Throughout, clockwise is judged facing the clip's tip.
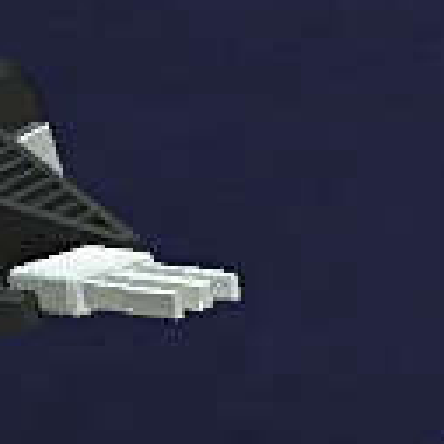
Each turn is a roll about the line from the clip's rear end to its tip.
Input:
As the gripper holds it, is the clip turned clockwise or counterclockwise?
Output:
Clockwise

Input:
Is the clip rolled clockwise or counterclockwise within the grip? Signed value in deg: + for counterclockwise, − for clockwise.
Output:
-9.5
